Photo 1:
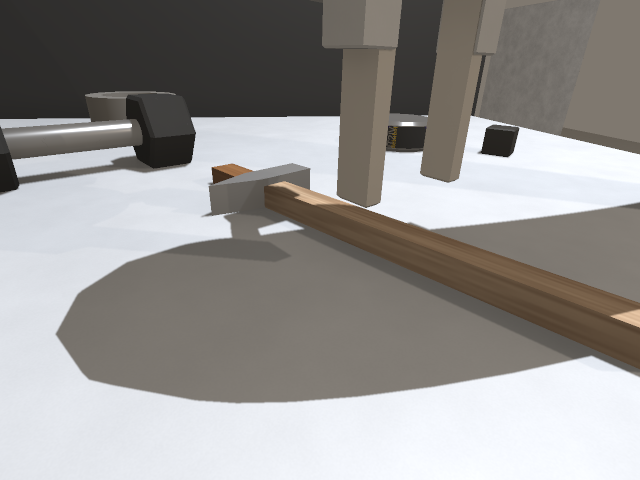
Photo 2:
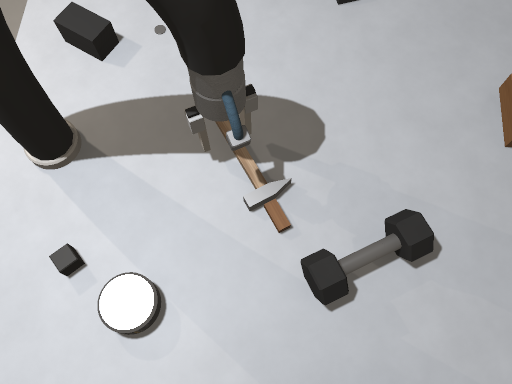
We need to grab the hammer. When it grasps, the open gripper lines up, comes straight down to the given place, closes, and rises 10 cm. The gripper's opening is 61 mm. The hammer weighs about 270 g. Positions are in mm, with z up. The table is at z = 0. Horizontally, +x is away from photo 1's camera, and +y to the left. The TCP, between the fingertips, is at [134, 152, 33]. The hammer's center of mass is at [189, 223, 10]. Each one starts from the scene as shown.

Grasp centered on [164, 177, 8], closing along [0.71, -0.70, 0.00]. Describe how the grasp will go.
It's held firmly, and lifts cleanly.

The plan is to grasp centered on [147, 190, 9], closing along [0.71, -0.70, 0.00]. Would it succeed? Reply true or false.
true

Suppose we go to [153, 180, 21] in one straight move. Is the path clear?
Yes
